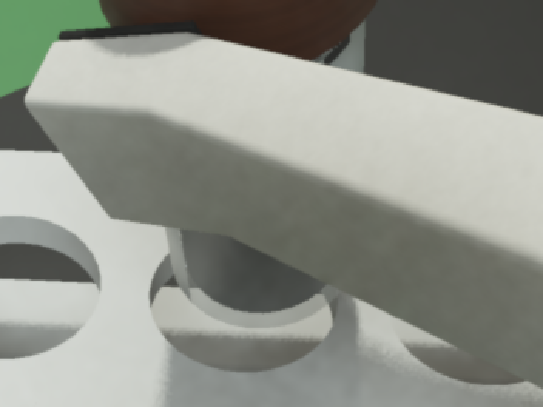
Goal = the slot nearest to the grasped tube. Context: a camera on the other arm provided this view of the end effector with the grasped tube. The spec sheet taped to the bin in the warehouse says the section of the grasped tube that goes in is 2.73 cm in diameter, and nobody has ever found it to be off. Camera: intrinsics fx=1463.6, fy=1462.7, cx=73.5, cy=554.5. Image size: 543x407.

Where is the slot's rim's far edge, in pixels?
(250, 226)
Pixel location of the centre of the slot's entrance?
(243, 296)
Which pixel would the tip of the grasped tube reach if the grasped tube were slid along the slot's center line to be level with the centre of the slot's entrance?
(259, 288)
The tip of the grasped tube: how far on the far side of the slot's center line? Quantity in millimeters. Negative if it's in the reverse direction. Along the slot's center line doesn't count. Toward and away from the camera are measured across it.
1.9
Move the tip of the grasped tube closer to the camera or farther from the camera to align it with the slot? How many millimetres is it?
1.9 mm closer
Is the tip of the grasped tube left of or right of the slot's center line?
Right
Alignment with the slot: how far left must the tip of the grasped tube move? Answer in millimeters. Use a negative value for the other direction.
2.4
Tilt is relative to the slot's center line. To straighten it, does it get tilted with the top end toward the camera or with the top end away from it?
Top away
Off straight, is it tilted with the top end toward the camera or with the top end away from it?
Top toward
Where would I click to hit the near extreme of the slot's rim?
(235, 371)
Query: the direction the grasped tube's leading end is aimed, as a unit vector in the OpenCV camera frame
[0.16, 0.37, 0.92]
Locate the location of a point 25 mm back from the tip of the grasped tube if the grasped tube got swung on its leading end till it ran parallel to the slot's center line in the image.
(278, 123)
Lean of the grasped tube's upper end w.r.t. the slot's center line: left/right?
Left
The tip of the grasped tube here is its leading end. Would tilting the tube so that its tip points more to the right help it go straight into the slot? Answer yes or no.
no
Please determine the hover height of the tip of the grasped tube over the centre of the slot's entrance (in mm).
8.4
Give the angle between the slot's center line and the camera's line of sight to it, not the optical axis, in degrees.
40
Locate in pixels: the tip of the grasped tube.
(264, 251)
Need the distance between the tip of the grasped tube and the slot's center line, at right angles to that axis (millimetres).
3.1
